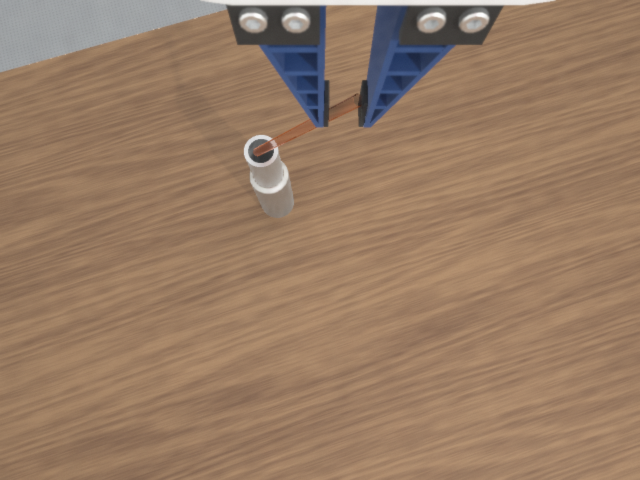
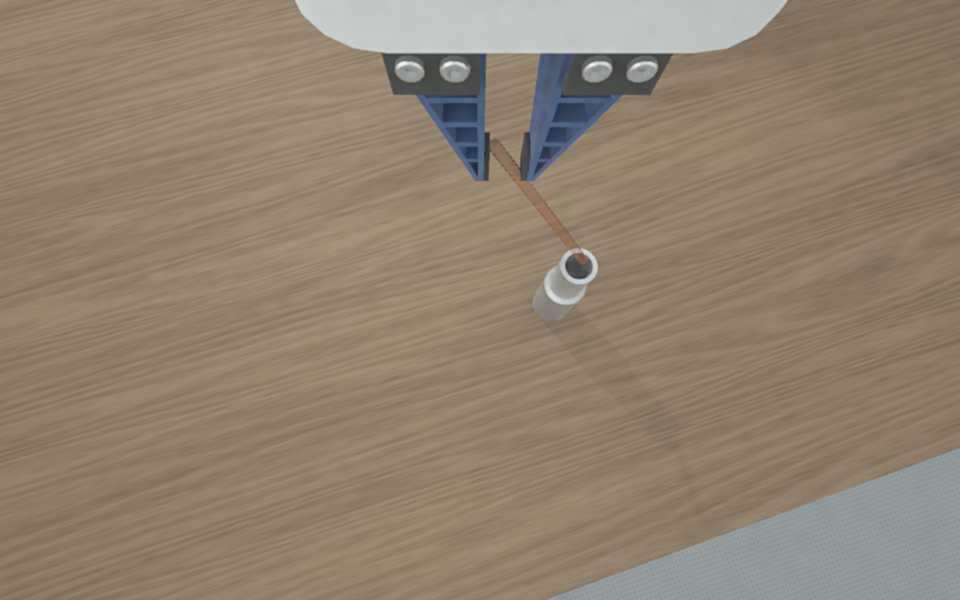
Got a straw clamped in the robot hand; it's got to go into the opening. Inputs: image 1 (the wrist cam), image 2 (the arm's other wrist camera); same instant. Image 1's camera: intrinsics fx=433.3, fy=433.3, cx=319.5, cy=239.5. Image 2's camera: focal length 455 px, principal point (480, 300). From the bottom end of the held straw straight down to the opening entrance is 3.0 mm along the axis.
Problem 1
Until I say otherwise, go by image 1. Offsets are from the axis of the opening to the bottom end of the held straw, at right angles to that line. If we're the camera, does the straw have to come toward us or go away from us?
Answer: away from us

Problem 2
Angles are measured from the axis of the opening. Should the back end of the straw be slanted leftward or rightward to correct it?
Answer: It should be slanted leftward.

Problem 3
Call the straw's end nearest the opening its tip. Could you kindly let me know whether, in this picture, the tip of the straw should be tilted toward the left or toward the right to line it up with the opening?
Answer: The tip should be tilted toward the right.

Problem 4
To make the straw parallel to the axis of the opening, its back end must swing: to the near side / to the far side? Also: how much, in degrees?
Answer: Far side, 21 deg

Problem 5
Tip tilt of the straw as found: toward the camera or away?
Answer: As found, the tip is tilted 21° away from the camera.
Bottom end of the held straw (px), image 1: (257, 152)
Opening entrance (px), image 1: (260, 150)
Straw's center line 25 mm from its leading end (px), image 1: (278, 141)
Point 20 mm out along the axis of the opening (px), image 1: (255, 133)
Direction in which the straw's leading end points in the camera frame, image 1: [-0.50, 0.02, 0.87]
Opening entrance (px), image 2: (579, 266)
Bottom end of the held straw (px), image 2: (583, 260)
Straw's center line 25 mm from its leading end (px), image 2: (564, 235)
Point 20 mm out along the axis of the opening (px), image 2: (589, 252)
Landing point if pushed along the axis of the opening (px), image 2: (581, 262)
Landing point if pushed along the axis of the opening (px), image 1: (257, 154)

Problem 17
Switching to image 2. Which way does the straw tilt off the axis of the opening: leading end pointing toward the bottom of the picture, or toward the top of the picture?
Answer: Down

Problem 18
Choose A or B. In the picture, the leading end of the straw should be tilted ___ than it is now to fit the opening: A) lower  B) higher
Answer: B

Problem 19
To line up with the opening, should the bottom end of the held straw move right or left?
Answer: Left

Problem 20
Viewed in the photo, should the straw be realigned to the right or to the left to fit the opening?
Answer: Left

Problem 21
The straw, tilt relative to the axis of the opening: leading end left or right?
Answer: Right

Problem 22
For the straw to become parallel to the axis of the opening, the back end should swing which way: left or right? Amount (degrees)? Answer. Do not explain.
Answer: Right, 30 deg
